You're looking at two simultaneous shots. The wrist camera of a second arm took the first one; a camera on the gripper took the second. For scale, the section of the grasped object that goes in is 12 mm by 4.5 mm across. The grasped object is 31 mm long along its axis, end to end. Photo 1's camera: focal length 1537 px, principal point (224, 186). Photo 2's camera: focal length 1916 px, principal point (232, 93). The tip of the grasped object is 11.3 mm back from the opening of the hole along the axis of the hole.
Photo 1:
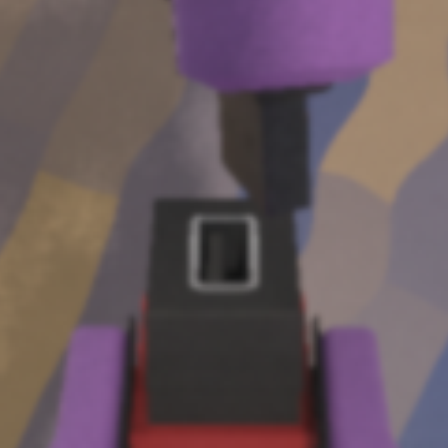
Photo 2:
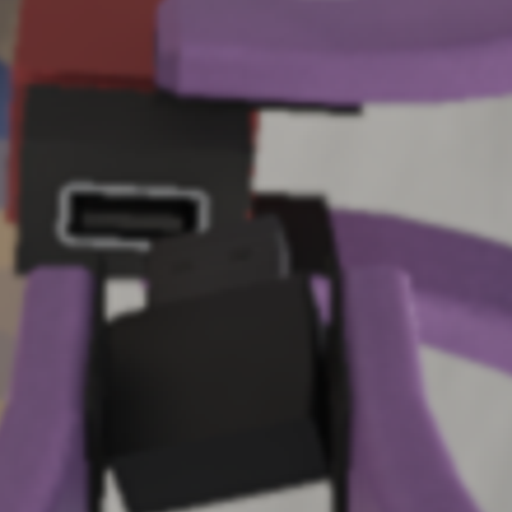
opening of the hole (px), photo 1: (223, 251)
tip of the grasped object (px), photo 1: (265, 186)
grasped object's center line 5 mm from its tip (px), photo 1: (263, 137)
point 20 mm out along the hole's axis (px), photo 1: (223, 67)
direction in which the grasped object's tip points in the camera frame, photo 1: [0.05, 0.89, 0.44]
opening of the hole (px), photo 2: (133, 217)
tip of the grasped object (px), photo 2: (217, 246)
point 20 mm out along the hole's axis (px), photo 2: (134, 330)
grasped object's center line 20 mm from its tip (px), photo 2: (218, 381)
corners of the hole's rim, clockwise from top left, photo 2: (68, 189), (201, 197), (197, 244), (65, 237)
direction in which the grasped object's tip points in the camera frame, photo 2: [-0.01, -0.48, 0.88]
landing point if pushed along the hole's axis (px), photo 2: (212, 187)
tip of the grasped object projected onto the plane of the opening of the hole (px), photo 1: (263, 290)

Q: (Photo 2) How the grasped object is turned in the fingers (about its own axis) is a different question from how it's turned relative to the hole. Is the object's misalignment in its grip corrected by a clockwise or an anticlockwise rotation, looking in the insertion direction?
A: Clockwise

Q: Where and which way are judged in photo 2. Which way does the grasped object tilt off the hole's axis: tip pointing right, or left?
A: right

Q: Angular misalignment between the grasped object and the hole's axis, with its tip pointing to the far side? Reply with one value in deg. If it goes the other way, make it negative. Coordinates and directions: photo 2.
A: -3

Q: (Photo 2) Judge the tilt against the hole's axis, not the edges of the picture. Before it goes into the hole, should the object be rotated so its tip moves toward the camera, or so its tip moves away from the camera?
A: It should be rotated so its tip moves away from the camera.

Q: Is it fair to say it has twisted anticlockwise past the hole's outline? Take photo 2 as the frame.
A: Yes

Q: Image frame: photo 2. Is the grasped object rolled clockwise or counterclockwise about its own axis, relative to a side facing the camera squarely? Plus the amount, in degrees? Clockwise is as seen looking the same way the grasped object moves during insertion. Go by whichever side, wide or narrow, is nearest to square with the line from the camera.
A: 15° counterclockwise

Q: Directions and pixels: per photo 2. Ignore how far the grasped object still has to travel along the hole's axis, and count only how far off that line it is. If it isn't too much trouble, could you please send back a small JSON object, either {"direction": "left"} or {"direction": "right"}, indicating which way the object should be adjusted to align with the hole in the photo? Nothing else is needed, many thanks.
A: {"direction": "left"}

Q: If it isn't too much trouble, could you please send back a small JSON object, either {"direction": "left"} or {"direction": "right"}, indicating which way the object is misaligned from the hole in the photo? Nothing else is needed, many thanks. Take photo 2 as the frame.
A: {"direction": "right"}

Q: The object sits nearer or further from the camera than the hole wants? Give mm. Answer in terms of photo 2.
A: Nearer, 2.9 mm.

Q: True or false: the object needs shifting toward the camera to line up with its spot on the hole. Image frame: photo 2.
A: False

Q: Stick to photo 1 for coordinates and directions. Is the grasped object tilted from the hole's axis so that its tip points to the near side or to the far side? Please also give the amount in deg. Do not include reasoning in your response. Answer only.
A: 2° to the near side

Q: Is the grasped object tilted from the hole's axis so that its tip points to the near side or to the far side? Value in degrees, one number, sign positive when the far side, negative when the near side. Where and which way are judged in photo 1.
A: -2
